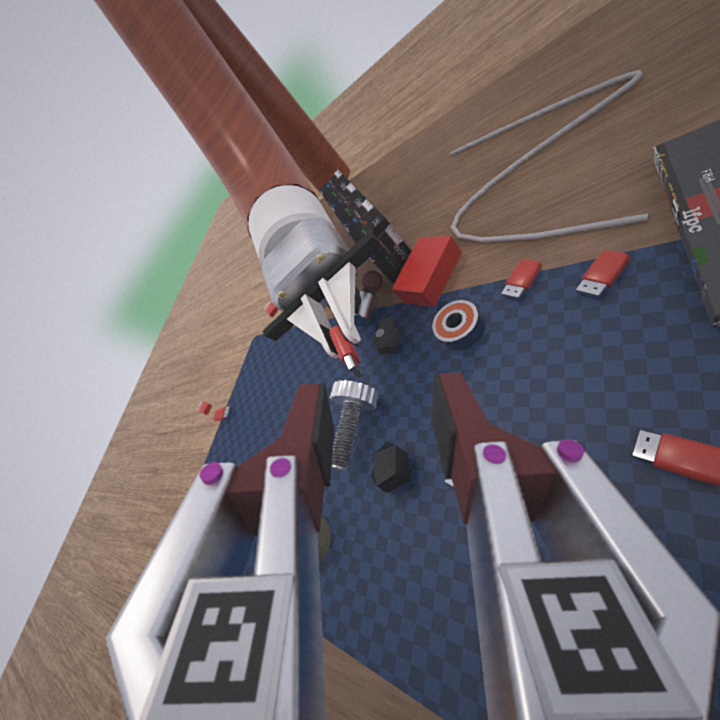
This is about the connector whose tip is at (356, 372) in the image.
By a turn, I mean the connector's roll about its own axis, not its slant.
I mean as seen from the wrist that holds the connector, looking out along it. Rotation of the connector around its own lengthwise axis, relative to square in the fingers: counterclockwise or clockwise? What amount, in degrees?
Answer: 14° counterclockwise
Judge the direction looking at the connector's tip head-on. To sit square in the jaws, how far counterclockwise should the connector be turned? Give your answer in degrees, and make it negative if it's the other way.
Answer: 14
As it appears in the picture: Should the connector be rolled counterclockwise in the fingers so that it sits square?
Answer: Yes
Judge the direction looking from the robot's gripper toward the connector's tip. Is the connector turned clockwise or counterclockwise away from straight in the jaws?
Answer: Counterclockwise
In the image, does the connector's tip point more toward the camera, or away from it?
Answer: Toward
